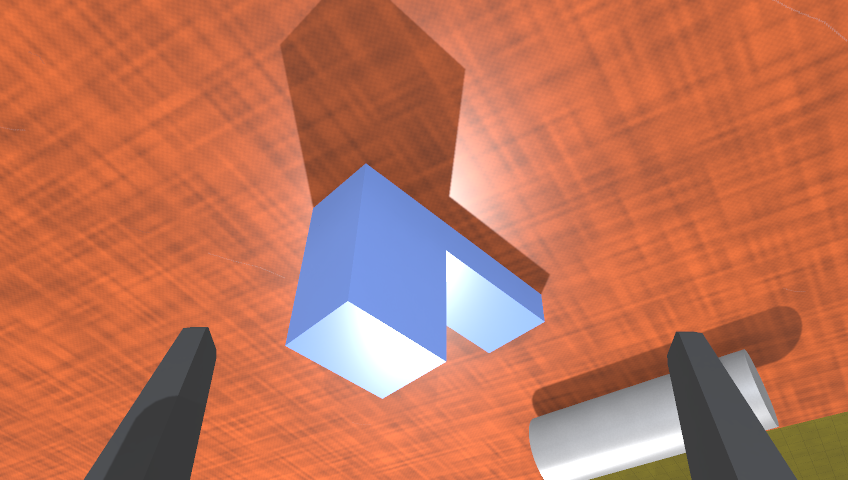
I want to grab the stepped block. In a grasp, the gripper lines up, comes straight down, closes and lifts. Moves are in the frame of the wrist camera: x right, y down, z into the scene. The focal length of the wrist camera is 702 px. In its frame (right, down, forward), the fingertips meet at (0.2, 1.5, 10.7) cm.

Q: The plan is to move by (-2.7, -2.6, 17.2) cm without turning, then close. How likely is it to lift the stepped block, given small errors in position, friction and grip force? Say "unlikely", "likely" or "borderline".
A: borderline
